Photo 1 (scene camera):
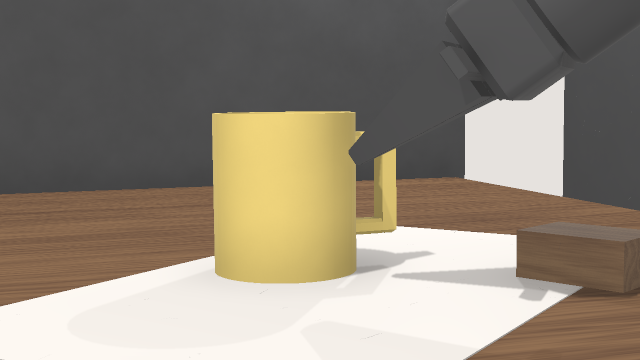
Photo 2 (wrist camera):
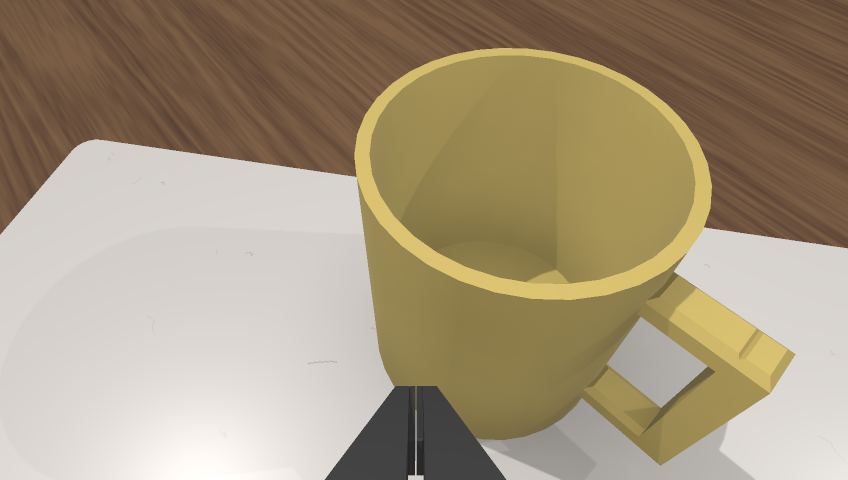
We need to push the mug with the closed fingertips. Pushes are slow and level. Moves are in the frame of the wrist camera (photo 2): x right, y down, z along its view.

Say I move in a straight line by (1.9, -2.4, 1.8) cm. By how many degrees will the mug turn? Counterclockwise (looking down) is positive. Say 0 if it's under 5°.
0
